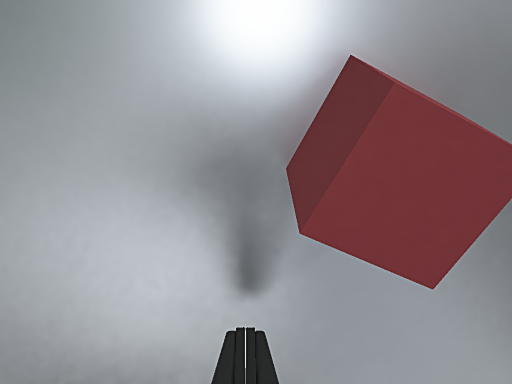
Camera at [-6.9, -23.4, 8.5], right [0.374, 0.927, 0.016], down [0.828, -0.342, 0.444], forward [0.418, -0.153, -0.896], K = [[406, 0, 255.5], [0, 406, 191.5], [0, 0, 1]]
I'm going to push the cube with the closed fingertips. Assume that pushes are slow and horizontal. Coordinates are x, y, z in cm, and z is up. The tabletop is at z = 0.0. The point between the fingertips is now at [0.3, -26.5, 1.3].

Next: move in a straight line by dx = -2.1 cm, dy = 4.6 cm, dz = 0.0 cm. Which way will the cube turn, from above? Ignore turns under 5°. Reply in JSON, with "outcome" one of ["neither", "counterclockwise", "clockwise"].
{"outcome": "counterclockwise"}

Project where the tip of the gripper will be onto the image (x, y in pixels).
[410, 215]
